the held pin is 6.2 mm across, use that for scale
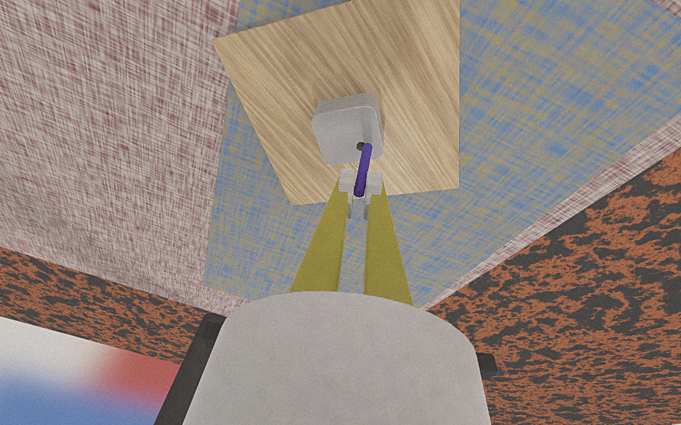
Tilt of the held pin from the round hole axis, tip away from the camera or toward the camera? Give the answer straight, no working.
toward
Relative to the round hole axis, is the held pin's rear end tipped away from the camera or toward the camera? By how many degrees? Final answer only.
away, 3 deg
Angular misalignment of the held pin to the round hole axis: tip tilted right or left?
right
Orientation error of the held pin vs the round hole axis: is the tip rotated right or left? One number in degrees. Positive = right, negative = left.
2
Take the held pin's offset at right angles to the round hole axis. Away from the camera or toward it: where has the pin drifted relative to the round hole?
Toward it
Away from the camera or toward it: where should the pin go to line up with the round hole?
Away from it
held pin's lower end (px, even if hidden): [367, 146]
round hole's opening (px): [361, 146]
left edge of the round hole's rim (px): [356, 146]
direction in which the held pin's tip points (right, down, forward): [0.17, -0.74, 0.65]
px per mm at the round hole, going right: 1.5
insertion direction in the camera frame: [0.13, -0.70, 0.70]
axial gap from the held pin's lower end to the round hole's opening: 0.003 m
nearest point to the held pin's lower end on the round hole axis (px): [361, 148]
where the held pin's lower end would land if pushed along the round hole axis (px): [368, 144]
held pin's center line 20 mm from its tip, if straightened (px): [365, 164]
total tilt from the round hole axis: 4 deg
